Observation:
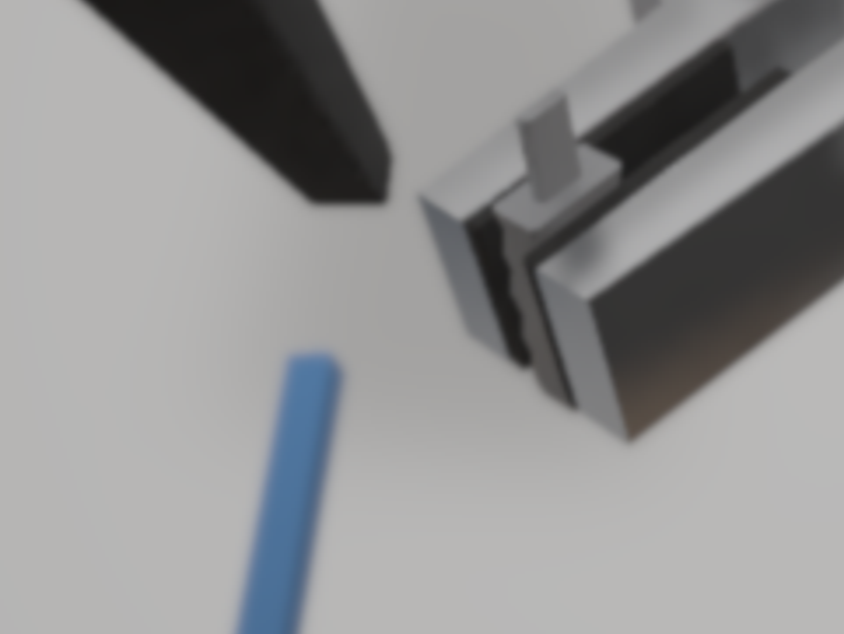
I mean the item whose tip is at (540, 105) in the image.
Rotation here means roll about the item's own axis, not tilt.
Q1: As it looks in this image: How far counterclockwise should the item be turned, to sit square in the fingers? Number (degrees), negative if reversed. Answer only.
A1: -3.1
